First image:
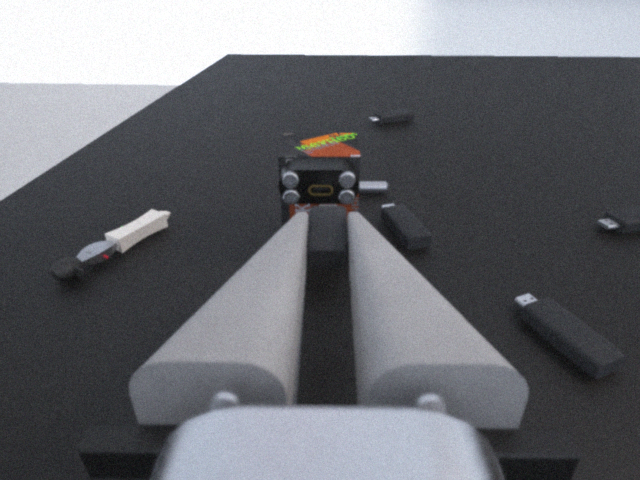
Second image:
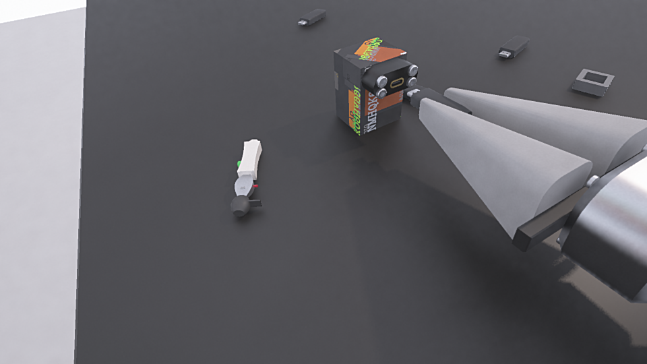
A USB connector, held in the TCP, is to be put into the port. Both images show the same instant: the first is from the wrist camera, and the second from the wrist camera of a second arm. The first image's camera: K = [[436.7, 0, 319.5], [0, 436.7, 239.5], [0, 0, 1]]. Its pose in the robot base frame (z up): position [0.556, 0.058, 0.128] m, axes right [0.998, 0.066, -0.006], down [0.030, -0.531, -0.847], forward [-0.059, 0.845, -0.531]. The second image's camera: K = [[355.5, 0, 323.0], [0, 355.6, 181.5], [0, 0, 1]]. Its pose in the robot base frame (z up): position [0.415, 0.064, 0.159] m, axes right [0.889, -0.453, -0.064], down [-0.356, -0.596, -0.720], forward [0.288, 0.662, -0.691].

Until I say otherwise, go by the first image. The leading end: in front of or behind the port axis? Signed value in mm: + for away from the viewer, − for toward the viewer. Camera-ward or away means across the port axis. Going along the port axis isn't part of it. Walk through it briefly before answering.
The first image: leading end at [327, 207], port at [320, 190]
The second image: leading end at [411, 92], port at [397, 82]
Let g be the gap along the axis, d the offset away from the first image's camera, and s the offset to the right in the first image
s ≈ 3.1 mm
In the first image it looks 6.9 mm out along the axis: 0.43 g + 0.9 d - 0.02 s = 6.9
In the second image it looks 10.9 mm out along the axis: 0.75 g + 0.42 d + 0.52 s = 10.9
Solving: g = 11.0 mm, d = 2.5 mm
Final answer: 2.5
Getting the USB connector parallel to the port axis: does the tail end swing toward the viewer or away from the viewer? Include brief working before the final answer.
Leading end at [327, 207]
30 mm back along its center line: [327, 242]
If it were straight, that would be at [327, 246]
The difference has a component of 3.9 px toward the viewer
At about 2.36 px/mm, that's 3.9 / 2.36 = 1.7 mm
Its tail end leans asin(1.7 / 30) = 3° that way, so its leading end points away from the viewer
Final answer: Away
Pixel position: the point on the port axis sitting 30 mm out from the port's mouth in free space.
[319, 224]
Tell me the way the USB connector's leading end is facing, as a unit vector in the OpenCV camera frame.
[0.02, -0.48, 0.87]
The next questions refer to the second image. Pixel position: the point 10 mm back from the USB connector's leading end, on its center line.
[422, 98]
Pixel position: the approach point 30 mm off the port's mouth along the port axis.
[429, 103]
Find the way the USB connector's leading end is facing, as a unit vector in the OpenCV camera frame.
[-0.49, -0.54, 0.68]
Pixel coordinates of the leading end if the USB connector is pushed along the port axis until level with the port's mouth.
[400, 84]
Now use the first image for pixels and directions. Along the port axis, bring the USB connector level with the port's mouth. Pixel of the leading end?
[327, 195]
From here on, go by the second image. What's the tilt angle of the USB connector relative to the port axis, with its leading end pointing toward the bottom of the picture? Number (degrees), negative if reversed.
2
